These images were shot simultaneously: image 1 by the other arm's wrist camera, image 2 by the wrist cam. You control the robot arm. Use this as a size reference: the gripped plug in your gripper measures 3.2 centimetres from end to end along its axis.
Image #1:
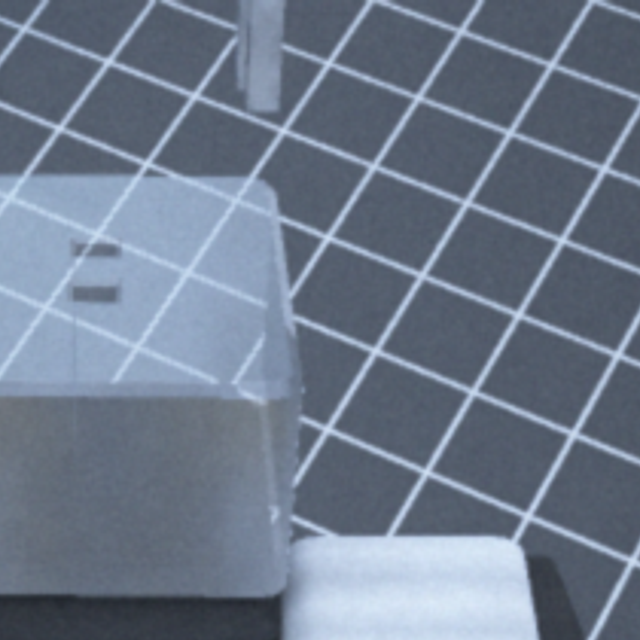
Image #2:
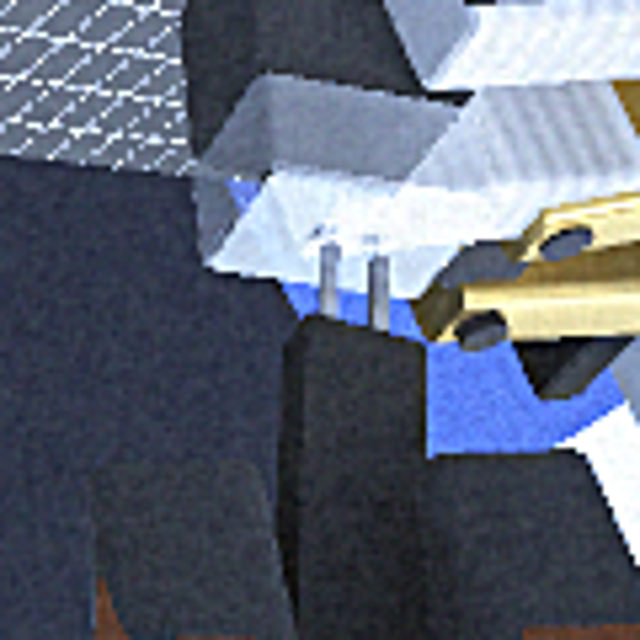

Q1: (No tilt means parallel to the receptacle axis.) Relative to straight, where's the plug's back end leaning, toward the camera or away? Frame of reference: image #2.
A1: It's leaning toward the camera.
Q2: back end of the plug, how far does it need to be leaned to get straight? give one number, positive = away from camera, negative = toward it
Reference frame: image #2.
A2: +4.0°
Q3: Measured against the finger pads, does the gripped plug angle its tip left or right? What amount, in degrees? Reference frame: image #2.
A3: right, 8.4°
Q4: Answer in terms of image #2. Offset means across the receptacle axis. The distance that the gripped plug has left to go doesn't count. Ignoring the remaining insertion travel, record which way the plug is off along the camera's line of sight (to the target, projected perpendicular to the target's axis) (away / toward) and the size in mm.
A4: Toward, 6.0 mm
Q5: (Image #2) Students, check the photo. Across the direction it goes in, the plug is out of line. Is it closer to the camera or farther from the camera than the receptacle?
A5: Closer
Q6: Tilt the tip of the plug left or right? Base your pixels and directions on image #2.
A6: Left
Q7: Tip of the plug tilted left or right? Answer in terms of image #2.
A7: Right
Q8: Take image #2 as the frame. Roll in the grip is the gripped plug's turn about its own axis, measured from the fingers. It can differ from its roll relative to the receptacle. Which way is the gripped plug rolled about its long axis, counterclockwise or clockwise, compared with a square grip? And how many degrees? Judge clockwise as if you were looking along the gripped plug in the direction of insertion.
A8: clockwise, 16.5°
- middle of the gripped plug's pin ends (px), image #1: [255, 96]
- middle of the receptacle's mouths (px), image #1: [95, 268]
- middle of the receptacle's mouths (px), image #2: [347, 237]
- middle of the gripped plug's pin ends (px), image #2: [354, 253]
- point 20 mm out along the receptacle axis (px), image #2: [386, 501]
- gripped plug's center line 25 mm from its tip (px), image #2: [348, 599]
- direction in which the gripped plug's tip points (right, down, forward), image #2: [0.13, -0.72, 0.68]
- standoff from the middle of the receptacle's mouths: 5.0 mm
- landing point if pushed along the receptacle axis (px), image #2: [345, 189]
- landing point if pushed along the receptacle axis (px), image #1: [247, 238]
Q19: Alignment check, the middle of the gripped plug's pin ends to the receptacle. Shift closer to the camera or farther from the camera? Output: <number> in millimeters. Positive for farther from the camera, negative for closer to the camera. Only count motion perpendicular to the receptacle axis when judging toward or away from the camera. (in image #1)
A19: -2.7
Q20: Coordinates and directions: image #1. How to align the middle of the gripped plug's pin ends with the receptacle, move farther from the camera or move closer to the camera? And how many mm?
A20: closer, 2.7 mm
